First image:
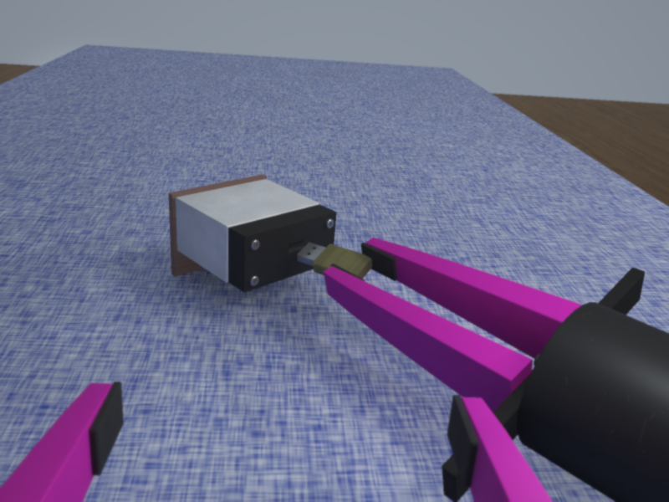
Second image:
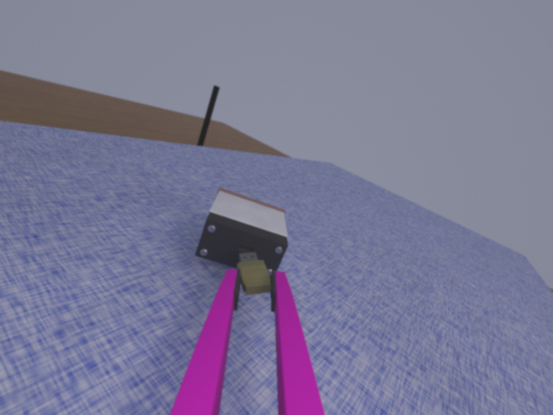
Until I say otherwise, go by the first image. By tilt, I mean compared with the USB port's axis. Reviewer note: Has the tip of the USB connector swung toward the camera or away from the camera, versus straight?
The tip has swung 12° toward the camera.
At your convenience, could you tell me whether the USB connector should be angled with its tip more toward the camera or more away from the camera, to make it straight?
Away
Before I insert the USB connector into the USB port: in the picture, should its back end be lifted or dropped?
Dropped
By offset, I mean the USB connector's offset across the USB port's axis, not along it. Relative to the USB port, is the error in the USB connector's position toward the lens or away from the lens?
Away from the lens
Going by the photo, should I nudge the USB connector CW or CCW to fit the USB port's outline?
Nudge it 17° CW.
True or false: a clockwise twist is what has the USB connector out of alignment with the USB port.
False
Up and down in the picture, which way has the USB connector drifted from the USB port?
Down
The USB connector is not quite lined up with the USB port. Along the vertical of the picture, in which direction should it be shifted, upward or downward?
Upward
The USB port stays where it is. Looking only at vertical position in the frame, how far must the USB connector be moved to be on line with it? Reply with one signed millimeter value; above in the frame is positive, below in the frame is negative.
+1.2 mm
